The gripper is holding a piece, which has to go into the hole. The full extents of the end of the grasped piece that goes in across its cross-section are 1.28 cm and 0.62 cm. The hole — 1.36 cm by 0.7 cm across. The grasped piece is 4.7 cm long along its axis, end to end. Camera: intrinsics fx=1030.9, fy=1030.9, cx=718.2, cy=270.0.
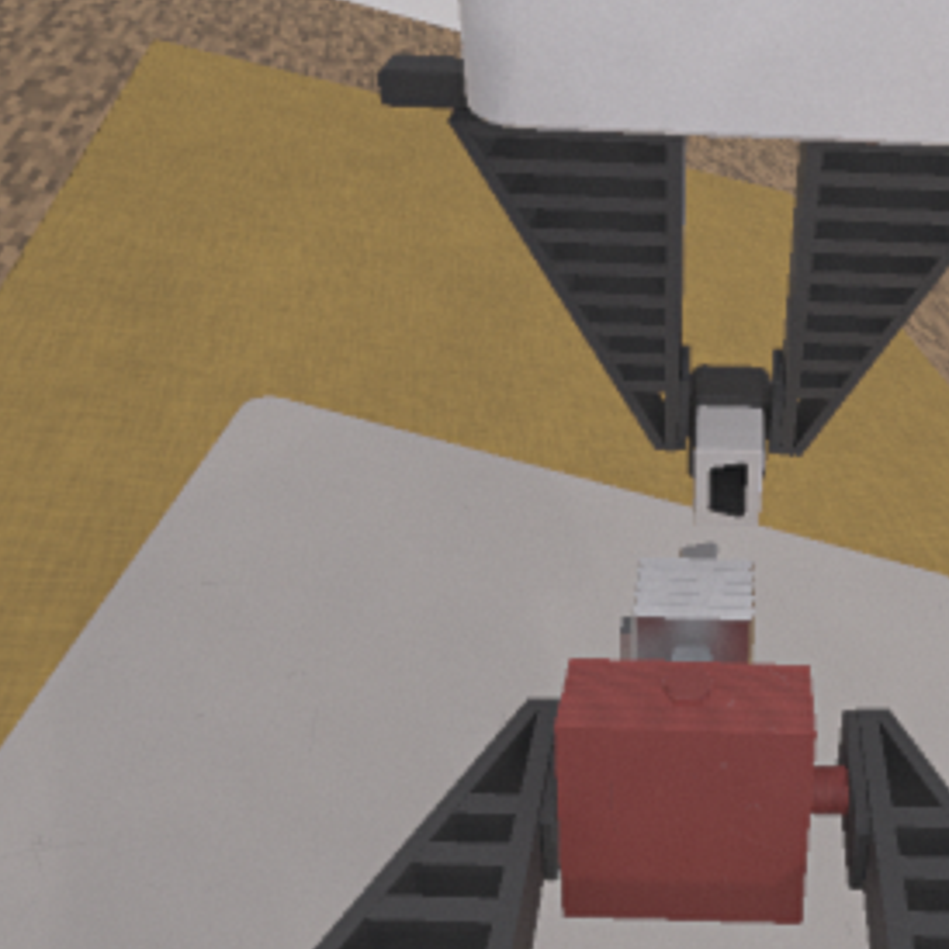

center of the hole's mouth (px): [727, 490]
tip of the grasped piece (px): [697, 573]
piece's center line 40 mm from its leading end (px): [686, 779]
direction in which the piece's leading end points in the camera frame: [0.01, -0.35, 0.94]
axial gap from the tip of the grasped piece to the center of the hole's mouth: 23.4 mm
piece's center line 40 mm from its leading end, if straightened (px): [686, 823]
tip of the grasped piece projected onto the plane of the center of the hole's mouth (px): [702, 470]

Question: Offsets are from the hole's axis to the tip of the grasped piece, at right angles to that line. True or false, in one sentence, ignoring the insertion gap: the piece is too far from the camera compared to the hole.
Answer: False, it is not too far from the camera.

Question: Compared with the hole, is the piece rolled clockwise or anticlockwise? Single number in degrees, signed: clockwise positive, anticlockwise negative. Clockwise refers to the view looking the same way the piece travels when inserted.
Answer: -1

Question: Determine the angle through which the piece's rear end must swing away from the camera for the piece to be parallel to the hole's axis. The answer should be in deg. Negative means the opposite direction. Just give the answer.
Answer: 12

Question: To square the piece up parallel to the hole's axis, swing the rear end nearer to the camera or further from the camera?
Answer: further

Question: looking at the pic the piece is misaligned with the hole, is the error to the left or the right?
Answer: to the left

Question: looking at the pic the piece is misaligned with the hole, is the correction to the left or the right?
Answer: to the right
